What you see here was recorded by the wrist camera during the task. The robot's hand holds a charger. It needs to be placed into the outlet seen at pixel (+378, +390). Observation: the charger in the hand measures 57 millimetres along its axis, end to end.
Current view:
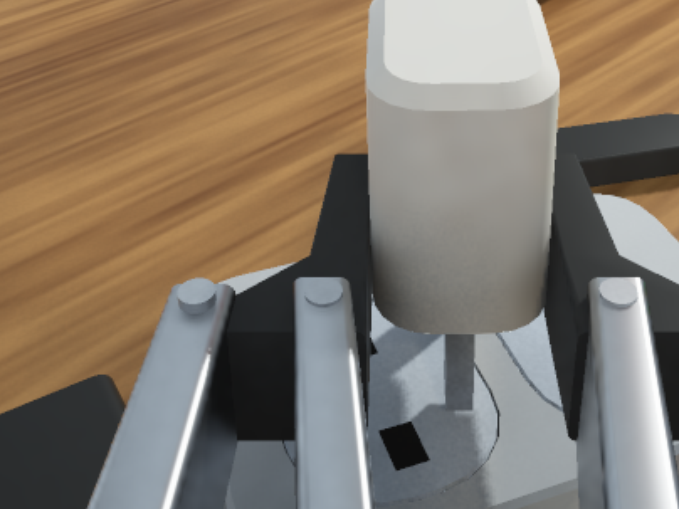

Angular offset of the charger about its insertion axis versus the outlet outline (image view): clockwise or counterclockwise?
clockwise

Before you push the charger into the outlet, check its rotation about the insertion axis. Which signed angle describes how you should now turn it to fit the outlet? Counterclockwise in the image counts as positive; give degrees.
+20°

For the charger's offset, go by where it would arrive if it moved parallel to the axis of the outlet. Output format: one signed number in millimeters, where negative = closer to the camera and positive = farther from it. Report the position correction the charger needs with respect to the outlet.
-8.1

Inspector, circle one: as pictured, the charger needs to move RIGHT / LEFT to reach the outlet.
Left

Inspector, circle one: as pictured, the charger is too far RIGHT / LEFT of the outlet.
Right
